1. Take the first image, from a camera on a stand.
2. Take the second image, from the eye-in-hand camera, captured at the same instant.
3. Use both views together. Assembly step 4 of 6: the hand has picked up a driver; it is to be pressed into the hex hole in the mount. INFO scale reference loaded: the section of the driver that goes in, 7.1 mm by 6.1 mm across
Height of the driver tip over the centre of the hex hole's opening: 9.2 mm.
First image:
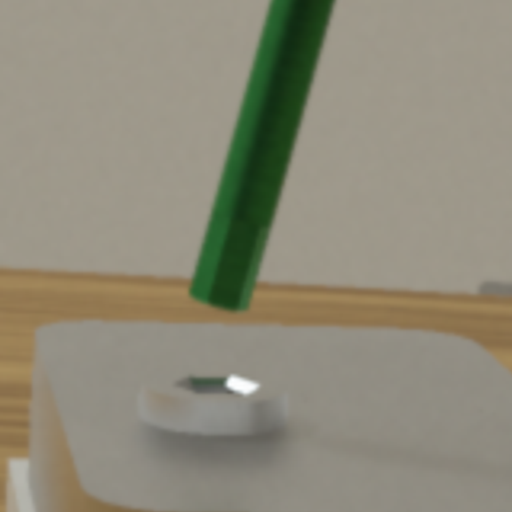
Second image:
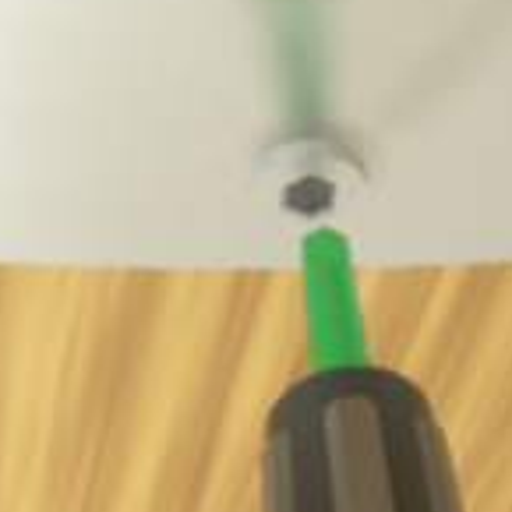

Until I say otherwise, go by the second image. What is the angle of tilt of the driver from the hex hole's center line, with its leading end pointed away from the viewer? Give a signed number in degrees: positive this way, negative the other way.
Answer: 14
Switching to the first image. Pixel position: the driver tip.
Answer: (217, 305)
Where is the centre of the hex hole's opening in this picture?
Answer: (214, 385)
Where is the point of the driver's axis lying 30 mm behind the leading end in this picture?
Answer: (290, 45)
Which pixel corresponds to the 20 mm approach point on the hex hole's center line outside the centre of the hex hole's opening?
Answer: (223, 206)
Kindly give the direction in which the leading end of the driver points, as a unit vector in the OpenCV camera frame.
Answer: [-0.27, 0.96, -0.06]
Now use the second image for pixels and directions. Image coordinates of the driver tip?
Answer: (323, 246)
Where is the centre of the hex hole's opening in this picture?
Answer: (310, 200)
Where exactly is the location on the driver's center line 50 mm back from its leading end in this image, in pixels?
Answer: (356, 484)
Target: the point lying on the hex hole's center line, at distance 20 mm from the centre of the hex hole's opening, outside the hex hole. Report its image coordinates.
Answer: (322, 301)
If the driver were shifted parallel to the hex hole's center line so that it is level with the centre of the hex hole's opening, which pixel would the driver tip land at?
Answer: (317, 201)
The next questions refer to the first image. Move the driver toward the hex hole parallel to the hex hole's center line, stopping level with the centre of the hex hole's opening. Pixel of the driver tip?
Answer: (213, 387)
